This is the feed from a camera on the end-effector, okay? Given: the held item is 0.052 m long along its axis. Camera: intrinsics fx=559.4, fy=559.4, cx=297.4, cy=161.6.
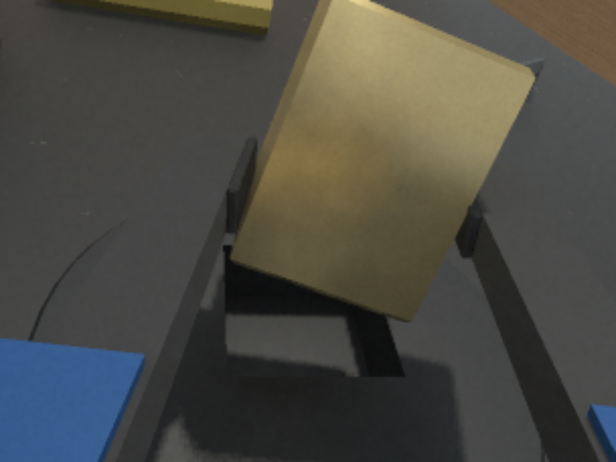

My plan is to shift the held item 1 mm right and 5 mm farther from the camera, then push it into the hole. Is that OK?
No. Tilt the held item's tail end 7° left and 20° closer to the camera, pivoting on its leading end. Twist it 12° counterclockwise, as seen from its tail end. Then make that move, and guide it straight in.
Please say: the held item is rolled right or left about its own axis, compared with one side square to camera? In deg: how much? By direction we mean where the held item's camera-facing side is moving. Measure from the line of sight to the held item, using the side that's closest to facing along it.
13° right
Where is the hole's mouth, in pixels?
(306, 304)
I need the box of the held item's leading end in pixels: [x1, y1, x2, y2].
[234, 200, 402, 321]
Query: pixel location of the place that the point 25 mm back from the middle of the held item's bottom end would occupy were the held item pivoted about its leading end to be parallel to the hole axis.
(341, 159)
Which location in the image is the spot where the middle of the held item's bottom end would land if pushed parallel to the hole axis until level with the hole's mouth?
(297, 319)
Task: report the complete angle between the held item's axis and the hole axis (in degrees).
21
